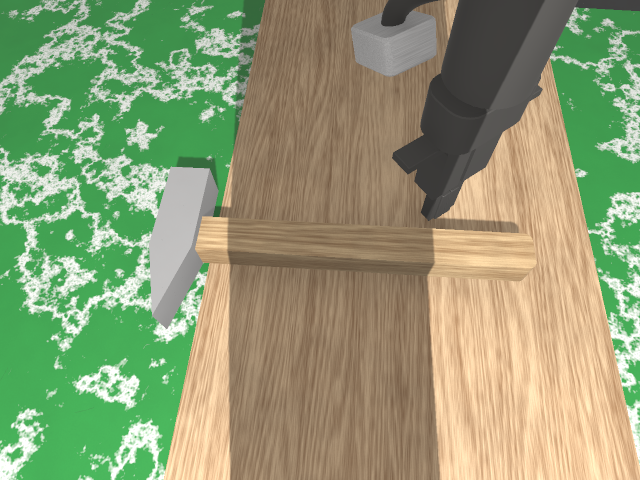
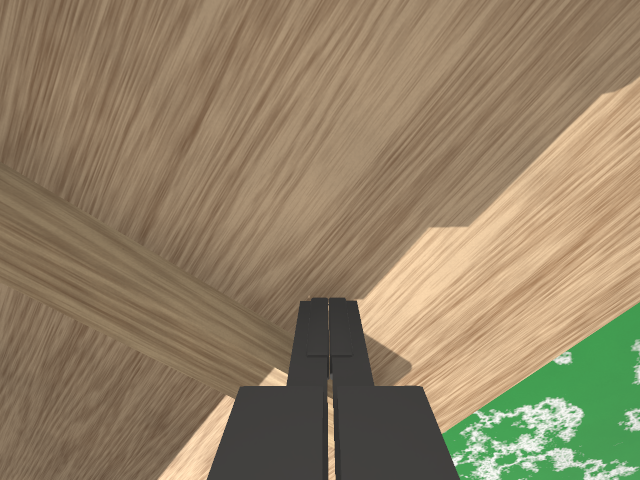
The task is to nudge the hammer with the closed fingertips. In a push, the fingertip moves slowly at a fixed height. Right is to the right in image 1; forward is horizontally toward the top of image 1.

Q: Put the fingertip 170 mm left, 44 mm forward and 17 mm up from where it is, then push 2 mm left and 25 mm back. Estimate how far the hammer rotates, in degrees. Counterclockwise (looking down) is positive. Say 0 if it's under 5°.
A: 0
